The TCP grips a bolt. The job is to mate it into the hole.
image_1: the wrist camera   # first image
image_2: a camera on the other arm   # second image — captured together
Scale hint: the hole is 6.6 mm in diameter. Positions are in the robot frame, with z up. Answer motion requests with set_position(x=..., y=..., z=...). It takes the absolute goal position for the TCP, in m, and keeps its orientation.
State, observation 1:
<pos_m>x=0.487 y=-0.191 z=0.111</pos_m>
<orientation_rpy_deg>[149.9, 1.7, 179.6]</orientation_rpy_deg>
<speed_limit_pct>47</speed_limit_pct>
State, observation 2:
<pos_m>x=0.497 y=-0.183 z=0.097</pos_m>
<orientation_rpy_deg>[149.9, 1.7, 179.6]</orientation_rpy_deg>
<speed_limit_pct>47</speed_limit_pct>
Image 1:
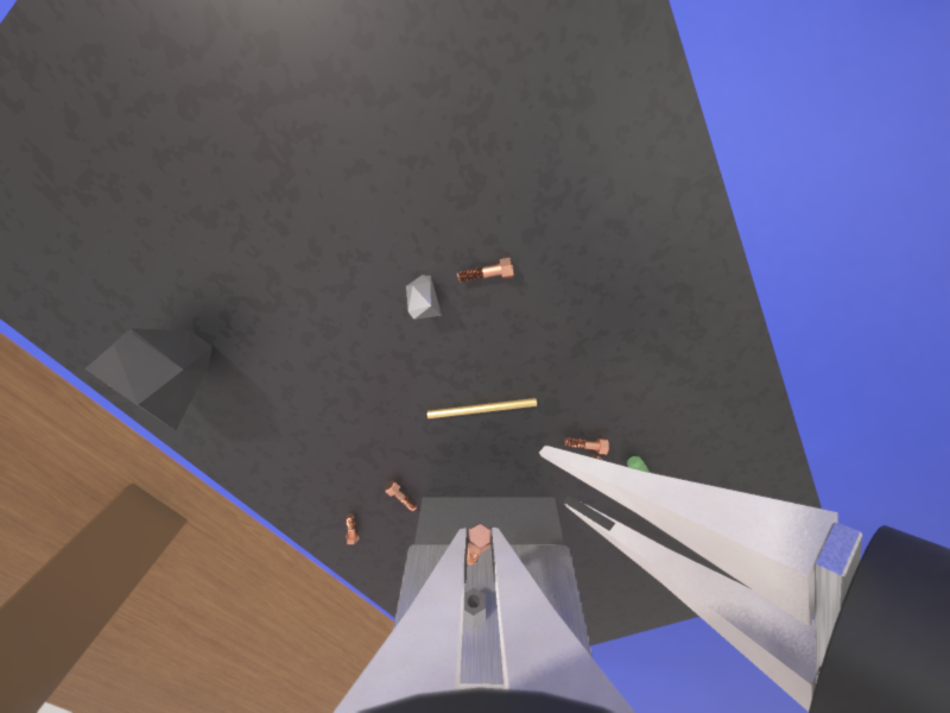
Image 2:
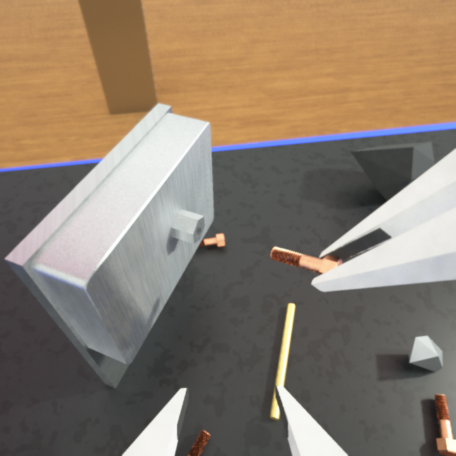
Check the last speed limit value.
47%
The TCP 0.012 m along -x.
set_position(x=0.485, y=-0.183, z=0.097)
